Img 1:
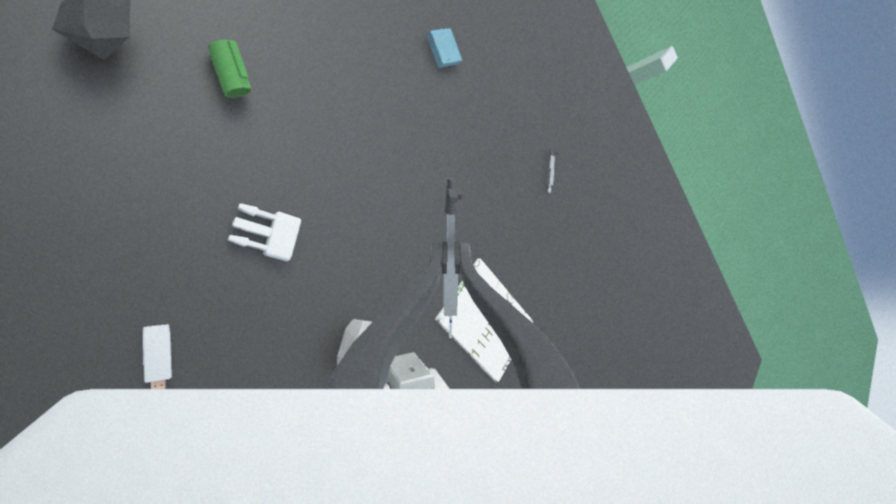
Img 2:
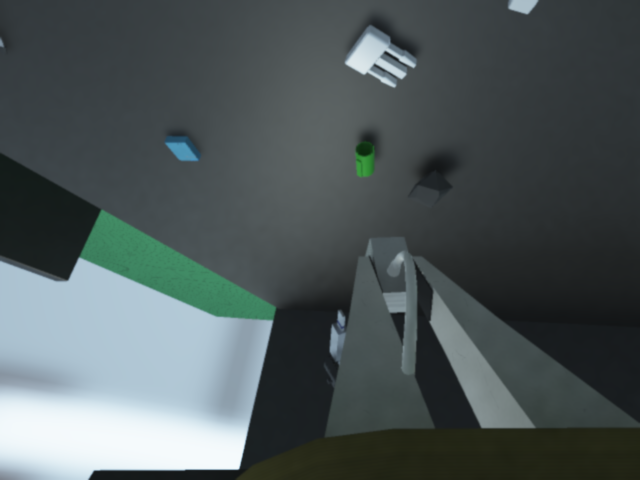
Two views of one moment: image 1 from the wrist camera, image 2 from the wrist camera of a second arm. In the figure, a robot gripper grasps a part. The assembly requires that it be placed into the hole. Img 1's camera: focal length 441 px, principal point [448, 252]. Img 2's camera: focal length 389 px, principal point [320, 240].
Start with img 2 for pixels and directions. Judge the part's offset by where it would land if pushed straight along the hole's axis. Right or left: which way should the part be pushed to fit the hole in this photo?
It should be pushed to the right.
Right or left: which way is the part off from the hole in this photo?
It's off to the left.
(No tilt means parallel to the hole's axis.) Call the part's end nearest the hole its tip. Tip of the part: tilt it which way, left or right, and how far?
5° to the right
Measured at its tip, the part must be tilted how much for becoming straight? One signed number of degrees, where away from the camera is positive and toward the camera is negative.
-9°
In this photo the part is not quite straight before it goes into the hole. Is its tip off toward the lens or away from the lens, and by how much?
Away from the lens, 9°
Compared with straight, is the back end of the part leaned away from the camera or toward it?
Toward the camera
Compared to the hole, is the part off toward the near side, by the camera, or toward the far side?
Toward the near side, 8.2 mm.
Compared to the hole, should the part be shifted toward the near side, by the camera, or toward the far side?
Toward the far side, 8.2 mm.
